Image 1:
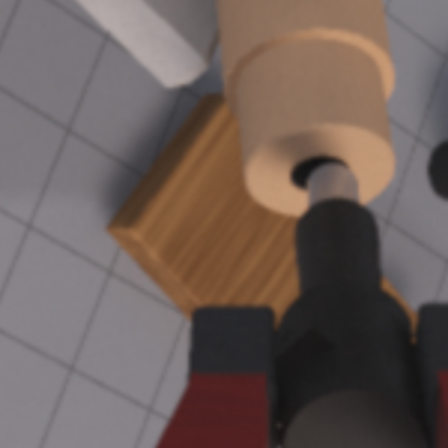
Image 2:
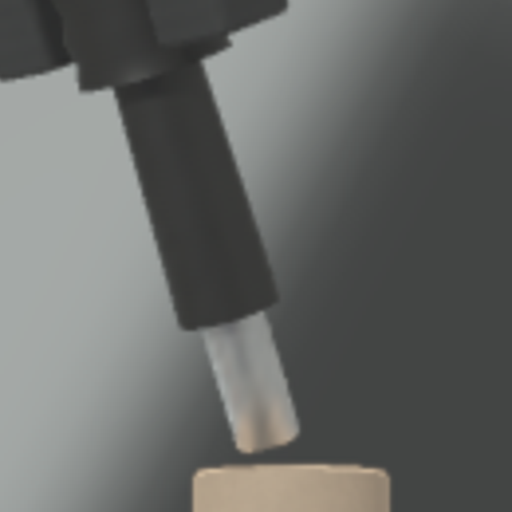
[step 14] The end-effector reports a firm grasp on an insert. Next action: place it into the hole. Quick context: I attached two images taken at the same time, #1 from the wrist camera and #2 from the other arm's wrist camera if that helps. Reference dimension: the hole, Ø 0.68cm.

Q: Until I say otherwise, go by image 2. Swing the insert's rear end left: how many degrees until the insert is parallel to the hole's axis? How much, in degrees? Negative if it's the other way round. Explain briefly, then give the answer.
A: Tip at (269, 439)
30 mm back along its center line: (171, 120)
If it were straight, that would be at (269, 114)
The difference has a component of 94.4 px left
At about 11.21 px/mm, that's 94.4 / 11.21 = 8.4 mm
Its rear end leans asin(8.4 / 30) = 16° that way, so its tip points right
=> -16
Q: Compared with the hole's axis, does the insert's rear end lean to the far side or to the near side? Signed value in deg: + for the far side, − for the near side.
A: -22
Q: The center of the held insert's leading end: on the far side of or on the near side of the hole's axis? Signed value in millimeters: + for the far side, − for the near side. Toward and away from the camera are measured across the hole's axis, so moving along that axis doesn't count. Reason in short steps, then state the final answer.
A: Image 2: tip at (269, 439), hole at (291, 473)
Image 1: tip at (332, 185), hole at (319, 174)
Let g be the gap along the axis, d the offset away from image 2's camera, and s the offset to the right in image 2
s ≈ -2.0 mm
In image 2 it looks 3.1 mm out along the axis: 1.0 g - 0.09 d = 3.1
In image 1 it looks 1.3 mm across the axis (right is positive): 0.65 d - 0.76 s = 1.3
Solving: g = 3.1 mm, d = -0.3 mm
=> -0.3
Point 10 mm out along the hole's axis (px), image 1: (328, 243)
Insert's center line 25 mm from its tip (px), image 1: (341, 291)
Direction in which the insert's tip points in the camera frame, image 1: [0.06, -0.47, 0.88]
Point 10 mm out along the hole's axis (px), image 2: (291, 364)
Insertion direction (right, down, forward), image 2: [0.00, 1.00, -0.05]
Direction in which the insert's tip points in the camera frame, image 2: [0.28, 0.91, 0.32]
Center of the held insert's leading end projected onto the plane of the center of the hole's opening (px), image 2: (269, 473)
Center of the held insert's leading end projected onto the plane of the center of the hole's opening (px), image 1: (329, 164)
